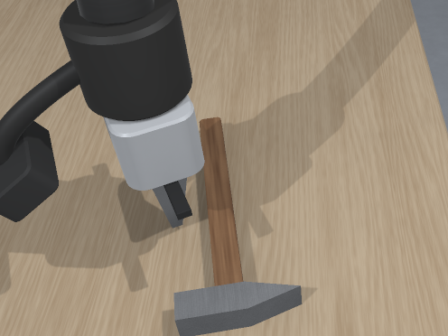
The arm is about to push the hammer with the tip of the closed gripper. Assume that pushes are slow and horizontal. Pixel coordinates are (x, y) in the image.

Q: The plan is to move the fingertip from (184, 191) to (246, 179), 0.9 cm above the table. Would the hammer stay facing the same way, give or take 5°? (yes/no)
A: no
